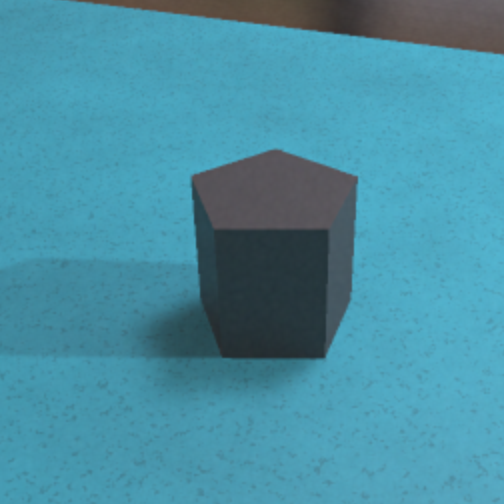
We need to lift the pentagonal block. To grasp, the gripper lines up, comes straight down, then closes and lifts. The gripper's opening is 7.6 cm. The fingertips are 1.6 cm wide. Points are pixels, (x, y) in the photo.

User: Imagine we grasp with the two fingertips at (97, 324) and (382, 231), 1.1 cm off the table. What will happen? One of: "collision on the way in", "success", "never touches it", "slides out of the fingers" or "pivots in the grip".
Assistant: success
